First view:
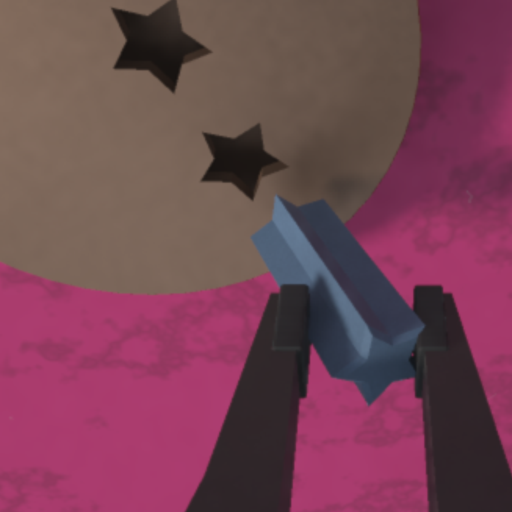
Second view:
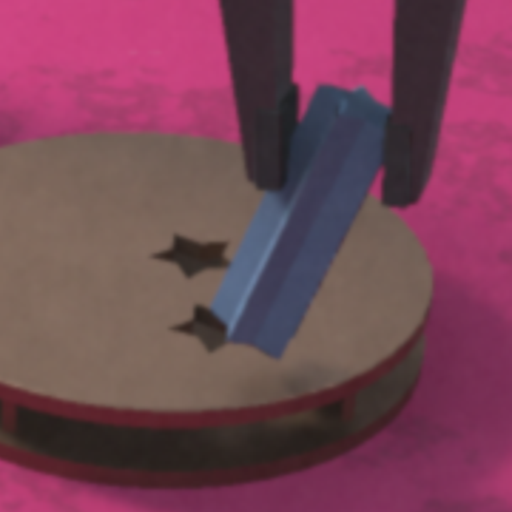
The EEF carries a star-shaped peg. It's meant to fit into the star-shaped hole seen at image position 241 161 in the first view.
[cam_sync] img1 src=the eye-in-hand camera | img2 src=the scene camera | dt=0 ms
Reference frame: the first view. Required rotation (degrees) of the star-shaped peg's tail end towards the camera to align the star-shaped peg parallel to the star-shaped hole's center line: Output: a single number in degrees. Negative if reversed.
-9
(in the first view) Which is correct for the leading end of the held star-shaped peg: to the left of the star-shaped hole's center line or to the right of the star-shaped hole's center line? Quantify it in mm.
13.8 mm right
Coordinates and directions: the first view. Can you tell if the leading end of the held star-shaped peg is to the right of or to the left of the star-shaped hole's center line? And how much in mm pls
13.8 mm right
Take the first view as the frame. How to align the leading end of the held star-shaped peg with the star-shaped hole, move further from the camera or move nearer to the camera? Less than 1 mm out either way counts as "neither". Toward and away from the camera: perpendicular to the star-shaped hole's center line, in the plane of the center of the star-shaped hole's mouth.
nearer
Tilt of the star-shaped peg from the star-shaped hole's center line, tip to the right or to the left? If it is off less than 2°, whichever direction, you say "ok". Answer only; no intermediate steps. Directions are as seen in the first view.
left
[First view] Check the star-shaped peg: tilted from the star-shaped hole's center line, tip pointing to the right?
no
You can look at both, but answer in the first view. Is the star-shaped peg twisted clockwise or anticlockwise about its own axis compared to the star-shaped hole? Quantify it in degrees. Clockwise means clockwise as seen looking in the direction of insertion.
26° clockwise
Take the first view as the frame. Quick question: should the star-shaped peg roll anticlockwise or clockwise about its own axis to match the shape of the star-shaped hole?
anticlockwise
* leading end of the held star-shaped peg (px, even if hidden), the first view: x=290, y=225
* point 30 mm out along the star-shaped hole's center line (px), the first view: x=234, y=227
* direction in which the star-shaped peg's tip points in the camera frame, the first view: [-0.40, -0.50, 0.77]
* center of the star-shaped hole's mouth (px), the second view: x=217, y=327
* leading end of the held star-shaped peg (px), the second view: x=250, y=334
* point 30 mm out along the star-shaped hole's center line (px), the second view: x=226, y=219
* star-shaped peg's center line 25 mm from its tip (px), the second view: x=293, y=248
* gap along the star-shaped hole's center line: 9.2 mm
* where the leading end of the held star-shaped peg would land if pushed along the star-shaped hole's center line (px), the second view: x=247, y=367
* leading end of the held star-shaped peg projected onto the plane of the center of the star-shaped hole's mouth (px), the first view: x=290, y=206
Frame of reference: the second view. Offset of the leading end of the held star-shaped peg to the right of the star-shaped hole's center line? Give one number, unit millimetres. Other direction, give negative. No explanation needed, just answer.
8.0
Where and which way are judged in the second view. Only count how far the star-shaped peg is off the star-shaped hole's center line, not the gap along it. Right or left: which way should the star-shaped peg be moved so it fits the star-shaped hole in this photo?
left
